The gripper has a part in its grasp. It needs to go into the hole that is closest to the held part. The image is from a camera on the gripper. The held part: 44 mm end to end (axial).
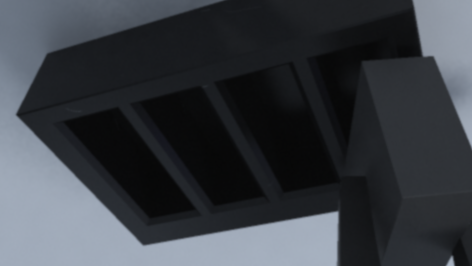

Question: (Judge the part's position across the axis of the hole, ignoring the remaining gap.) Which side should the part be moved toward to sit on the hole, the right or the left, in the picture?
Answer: left

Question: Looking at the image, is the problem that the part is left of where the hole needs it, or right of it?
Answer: It's right of it.

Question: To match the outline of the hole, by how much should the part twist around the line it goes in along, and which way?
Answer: Anticlockwise, 19°.

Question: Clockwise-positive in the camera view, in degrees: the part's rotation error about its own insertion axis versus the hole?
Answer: 19°

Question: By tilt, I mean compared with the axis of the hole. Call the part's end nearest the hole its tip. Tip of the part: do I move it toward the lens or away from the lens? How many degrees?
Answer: Away from the lens, 6°

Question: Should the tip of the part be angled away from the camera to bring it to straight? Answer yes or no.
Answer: yes

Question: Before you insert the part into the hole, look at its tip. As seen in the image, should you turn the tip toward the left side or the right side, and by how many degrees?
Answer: The right side, 7 degrees

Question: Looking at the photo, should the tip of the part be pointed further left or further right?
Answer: It should be pointed further right.

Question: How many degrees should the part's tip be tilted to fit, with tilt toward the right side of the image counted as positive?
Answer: 7°

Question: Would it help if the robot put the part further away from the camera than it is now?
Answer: Yes

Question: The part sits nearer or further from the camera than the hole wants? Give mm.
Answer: Nearer, 2.0 mm.

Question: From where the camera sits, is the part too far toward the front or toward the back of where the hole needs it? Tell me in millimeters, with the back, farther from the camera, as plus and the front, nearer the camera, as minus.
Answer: -2.0 mm
